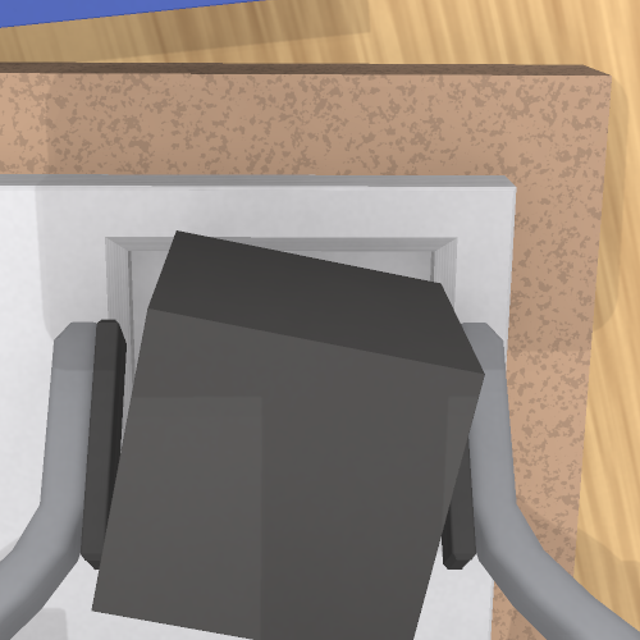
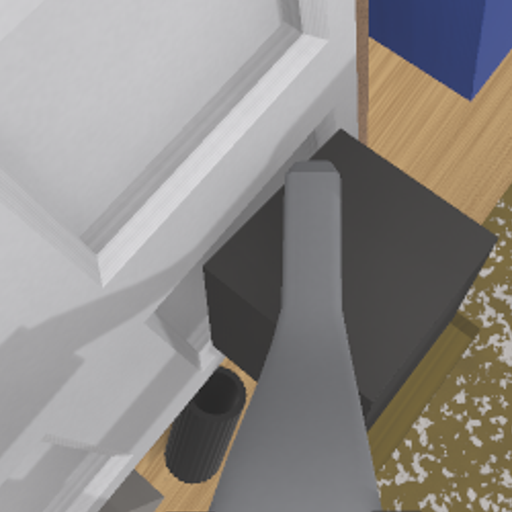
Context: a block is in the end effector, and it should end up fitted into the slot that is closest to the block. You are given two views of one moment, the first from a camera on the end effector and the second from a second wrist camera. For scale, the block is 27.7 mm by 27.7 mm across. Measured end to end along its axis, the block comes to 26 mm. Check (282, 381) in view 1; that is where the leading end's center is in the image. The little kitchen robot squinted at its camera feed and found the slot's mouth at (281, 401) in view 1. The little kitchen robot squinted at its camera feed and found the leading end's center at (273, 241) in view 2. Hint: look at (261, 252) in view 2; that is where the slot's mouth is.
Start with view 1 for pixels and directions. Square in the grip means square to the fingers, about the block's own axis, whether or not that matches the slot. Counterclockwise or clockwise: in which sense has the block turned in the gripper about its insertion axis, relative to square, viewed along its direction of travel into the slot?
Clockwise
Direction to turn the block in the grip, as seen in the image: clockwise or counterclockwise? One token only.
counterclockwise
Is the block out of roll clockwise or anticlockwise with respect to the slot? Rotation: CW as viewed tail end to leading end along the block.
Clockwise
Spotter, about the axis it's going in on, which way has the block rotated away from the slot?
Clockwise
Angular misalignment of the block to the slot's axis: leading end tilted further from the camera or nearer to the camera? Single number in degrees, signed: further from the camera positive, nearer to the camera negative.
0
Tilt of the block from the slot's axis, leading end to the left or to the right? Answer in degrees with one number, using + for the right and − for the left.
0
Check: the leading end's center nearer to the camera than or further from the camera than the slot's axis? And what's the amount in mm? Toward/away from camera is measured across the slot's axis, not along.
2 mm nearer
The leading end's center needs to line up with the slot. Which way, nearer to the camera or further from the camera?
Further
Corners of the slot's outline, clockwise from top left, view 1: (125, 255), (437, 256), (426, 537), (134, 537)
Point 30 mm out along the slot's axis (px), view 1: (281, 543)
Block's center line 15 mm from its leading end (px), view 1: (282, 440)
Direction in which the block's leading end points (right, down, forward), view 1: [-0.01, -0.26, 0.97]
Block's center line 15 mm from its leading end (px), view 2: (354, 303)
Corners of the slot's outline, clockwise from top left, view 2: (325, 124), (334, 209), (208, 360), (159, 313)
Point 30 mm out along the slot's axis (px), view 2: (431, 384)
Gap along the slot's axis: 0 mm
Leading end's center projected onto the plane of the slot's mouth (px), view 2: (272, 240)
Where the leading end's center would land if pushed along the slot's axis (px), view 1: (282, 380)
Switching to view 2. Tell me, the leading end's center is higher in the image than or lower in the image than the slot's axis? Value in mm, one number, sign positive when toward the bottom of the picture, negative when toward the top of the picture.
-2
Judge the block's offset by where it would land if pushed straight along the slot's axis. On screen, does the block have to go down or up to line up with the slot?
Down
